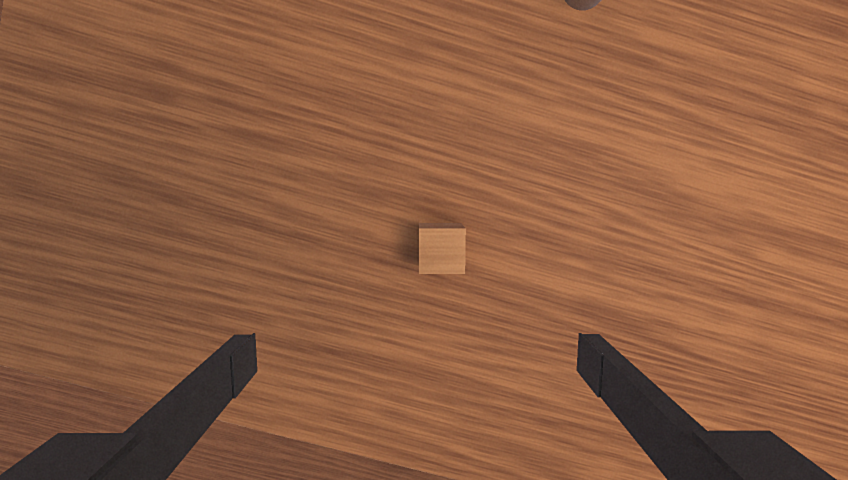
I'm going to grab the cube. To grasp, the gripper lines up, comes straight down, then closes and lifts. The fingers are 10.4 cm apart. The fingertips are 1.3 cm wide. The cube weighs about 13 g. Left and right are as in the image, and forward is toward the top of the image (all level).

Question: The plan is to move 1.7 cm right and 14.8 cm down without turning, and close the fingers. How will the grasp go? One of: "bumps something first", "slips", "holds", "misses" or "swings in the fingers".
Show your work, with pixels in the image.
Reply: Open fingertips: (364, 261) and (523, 261)
Their height above the table: 0.7 cm
Way in: clear.
The fingers overlap it by 2.1 cm from their tips.
Width at the pads: 2.7 cm
Once gripped, the pads press on it head-on.
Weight: about 13 g
Center of mass: (441, 247), 1.1 cm horizontally from the middle of where it's gripped
The pads can hold that.
Answer: holds
